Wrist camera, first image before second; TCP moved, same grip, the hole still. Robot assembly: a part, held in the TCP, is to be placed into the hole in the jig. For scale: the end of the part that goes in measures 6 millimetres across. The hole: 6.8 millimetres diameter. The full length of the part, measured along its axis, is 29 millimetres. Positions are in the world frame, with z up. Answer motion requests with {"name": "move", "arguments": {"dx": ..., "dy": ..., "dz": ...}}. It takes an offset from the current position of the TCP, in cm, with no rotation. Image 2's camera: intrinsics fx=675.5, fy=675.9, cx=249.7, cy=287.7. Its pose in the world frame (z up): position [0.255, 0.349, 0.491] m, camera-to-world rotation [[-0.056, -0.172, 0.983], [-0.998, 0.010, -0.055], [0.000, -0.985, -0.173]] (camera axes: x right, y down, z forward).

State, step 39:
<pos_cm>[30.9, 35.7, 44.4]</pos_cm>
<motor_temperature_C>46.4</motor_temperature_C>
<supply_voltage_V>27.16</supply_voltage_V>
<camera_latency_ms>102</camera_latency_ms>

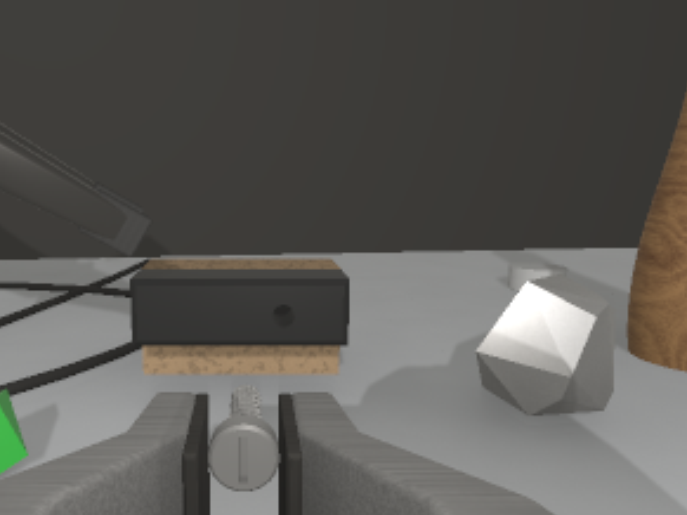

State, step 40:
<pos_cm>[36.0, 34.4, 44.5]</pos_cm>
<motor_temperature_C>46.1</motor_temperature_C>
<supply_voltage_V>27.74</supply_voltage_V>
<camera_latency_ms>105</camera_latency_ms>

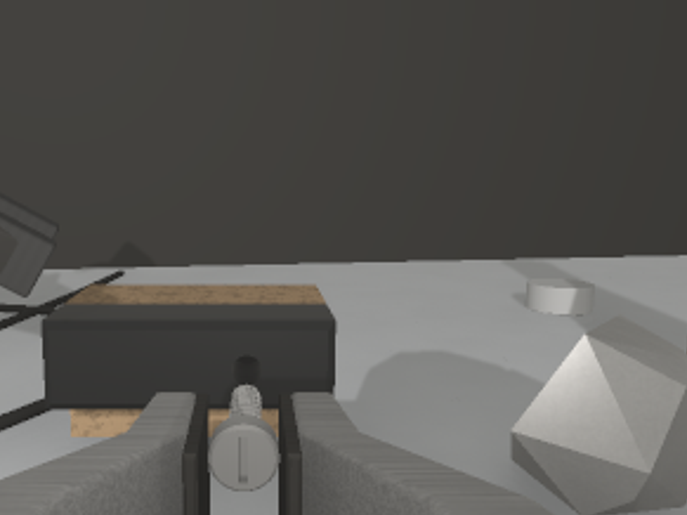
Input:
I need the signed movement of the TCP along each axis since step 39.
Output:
[5.1, -1.3, 0.1]

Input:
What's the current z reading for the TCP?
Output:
44.5

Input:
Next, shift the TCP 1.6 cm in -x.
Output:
{"name": "move", "arguments": {"dx": -1.6, "dy": 0.0, "dz": 0.0}}

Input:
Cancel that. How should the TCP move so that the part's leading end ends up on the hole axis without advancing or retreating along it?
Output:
{"name": "move", "arguments": {"dx": 0.0, "dy": 0.0, "dz": 0.1}}
